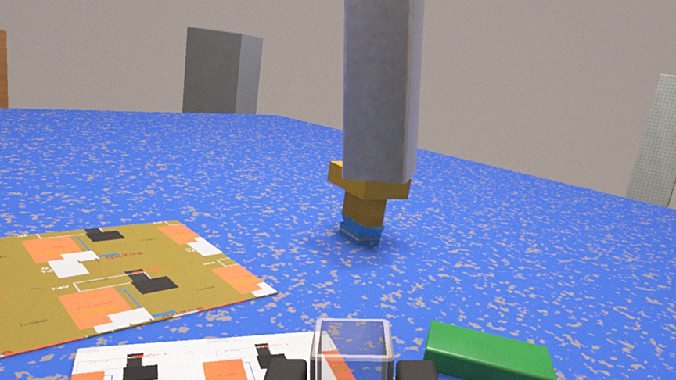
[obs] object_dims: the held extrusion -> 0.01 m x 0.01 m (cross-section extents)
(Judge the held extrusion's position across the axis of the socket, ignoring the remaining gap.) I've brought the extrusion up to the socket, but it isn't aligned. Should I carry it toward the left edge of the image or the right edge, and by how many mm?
The left edge, 4.0 mm

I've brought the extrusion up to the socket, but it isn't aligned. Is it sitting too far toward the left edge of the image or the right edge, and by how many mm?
The right edge, 4.0 mm

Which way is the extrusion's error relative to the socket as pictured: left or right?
Right

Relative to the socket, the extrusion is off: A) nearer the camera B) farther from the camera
A
